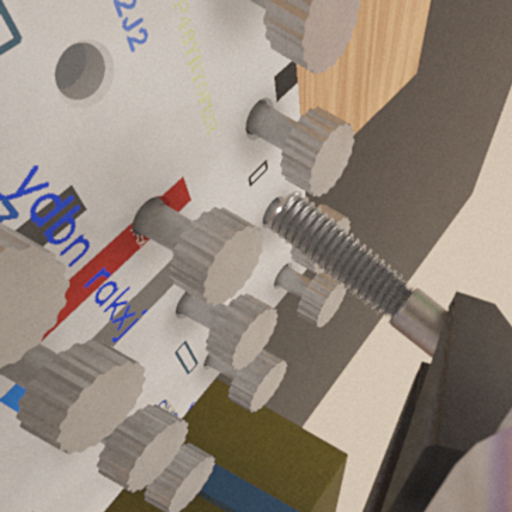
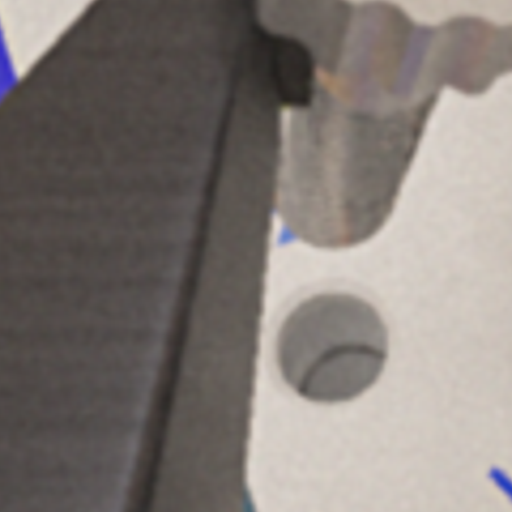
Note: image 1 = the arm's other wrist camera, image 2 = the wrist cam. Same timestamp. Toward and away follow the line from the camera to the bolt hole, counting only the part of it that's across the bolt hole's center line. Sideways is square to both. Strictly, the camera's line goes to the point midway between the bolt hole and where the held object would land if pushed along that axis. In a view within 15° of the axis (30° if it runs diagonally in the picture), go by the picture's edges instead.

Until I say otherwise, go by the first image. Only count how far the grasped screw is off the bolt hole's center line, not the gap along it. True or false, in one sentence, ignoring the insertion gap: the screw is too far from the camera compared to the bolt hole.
True, it is too far from the camera.
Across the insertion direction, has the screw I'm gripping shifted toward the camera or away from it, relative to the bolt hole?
It has shifted away from the camera.
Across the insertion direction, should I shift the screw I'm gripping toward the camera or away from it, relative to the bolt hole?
I should shift it toward the camera.
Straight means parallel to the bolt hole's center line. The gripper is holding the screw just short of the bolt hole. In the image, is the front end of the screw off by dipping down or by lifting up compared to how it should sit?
up
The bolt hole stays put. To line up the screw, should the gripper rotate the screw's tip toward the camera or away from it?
Rotate the tip 7° away from the camera.
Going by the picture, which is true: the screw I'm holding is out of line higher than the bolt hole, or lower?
lower
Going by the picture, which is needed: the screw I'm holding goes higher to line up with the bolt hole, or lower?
higher
